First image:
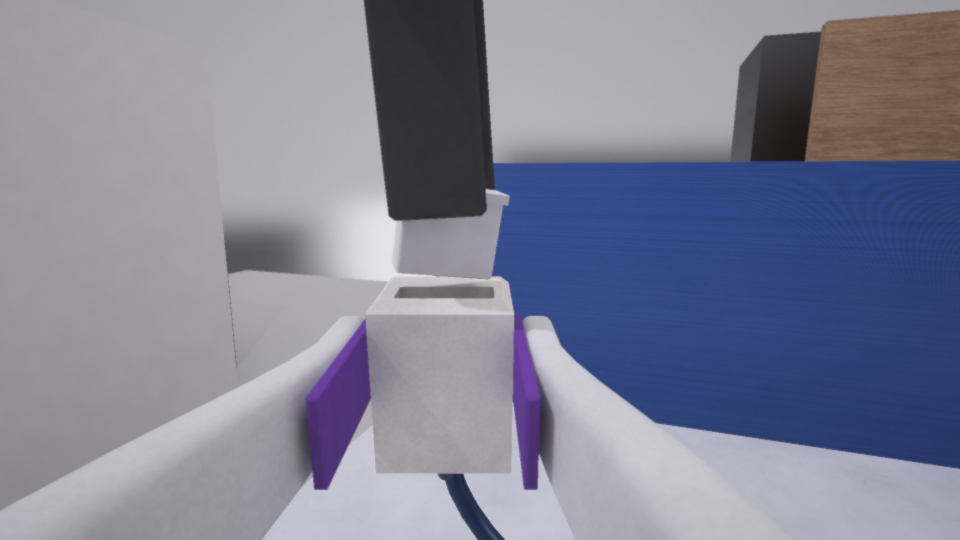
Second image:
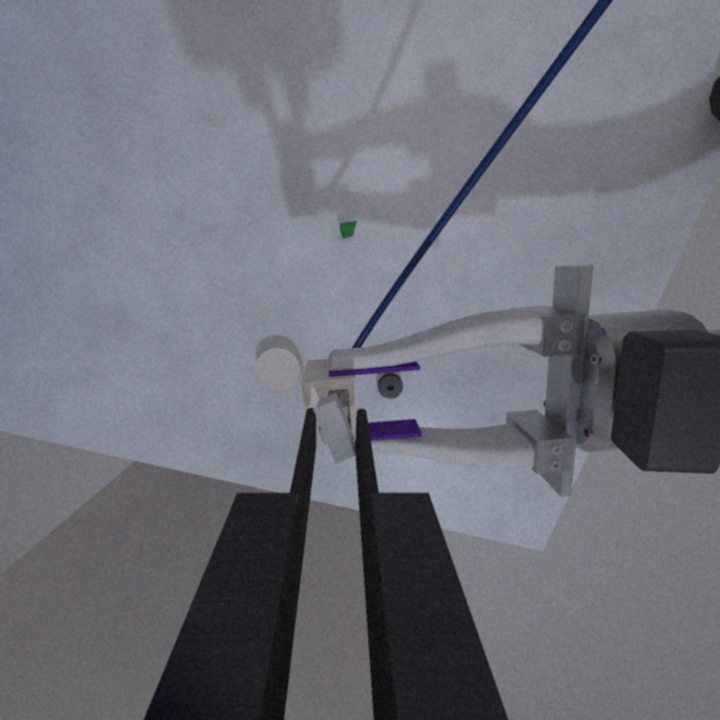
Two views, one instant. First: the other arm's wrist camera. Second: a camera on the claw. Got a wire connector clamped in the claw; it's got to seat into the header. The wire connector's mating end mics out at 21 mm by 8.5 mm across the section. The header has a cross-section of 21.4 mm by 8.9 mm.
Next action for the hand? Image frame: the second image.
Tilt the wire connector's tail end 9 degrees away from the viewer, pivoting on its leading end. Twist it 17 degrees clockwise, as seen from its tail end. Shift the wire connector 2 mm to the right and 1 mm toward the viewer. Then slide it straight in.

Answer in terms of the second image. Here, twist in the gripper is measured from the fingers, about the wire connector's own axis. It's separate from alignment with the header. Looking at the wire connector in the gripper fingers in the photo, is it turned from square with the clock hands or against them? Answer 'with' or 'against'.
against

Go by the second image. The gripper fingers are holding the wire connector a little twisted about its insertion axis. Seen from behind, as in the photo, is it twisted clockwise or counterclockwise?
Counterclockwise
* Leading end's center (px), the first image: (441, 271)
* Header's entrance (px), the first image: (445, 292)
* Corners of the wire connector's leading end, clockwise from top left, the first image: (391, 262), (480, 269), (491, 280), (395, 273)
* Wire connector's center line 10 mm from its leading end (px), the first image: (447, 226)
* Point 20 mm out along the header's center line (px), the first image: (443, 200)
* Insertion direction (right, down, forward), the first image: [0.00, 0.97, 0.26]
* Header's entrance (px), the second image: (340, 412)
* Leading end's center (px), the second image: (336, 419)
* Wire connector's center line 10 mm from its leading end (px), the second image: (335, 425)
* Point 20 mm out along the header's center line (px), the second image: (340, 433)
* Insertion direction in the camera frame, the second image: [-0.07, -0.25, 0.97]
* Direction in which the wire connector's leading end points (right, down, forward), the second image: [-0.05, -0.10, 0.99]
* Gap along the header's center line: 4 mm
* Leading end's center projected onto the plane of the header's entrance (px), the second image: (336, 415)
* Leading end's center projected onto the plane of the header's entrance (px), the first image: (441, 290)
